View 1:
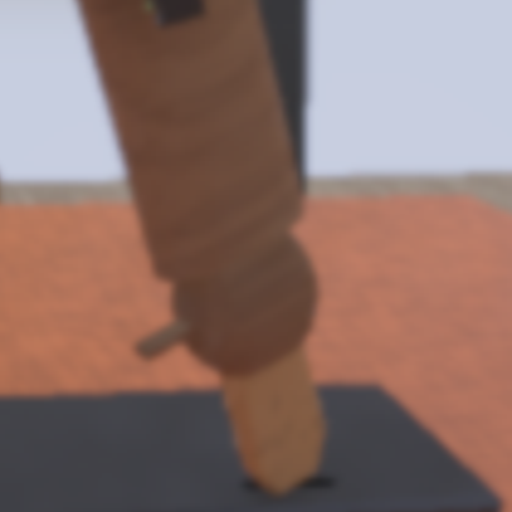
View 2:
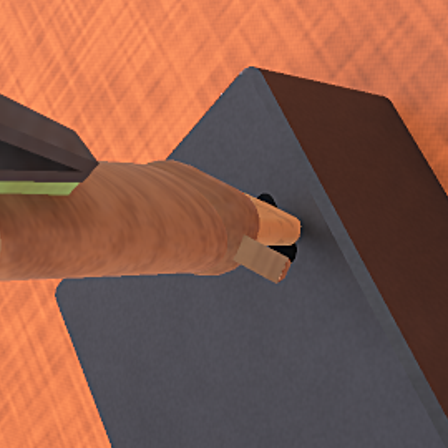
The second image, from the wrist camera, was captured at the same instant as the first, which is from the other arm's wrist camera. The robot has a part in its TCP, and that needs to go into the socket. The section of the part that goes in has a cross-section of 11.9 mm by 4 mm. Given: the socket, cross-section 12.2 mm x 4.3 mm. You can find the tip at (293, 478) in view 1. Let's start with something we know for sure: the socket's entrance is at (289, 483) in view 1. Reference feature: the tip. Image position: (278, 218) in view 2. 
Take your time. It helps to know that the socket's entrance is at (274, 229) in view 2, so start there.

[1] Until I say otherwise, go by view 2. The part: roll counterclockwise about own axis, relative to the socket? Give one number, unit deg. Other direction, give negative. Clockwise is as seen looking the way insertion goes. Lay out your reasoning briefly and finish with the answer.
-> Across its tip, its midline runs from (274, 226) to (281, 210)
Matched to the socket, that would run from (271, 223) to (284, 213)
So it's rolled about 27° counterclockwise
So: +27
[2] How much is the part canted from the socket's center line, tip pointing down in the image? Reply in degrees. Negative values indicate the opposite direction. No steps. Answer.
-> -4
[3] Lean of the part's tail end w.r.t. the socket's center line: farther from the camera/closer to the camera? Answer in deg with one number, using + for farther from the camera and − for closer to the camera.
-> -20
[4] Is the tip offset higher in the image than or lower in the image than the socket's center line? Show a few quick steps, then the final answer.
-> Tip at (278, 218), socket at (274, 229)
Gap along the axis ≈ 1.3 mm
Pushed straight in, it lands at (285, 219)
Its miss has a component of 11.4 px up in the image
Scale that way ≈ 7.15 px/mm
Offset = 11.4 / 7.15 = 1.6 mm
So: higher
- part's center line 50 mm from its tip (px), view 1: (192, 94)
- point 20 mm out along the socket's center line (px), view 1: (292, 323)
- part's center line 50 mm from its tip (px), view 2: (75, 216)
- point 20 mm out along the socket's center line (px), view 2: (165, 213)
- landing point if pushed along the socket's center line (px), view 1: (292, 489)
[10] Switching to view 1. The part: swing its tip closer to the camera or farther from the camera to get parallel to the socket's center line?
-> closer
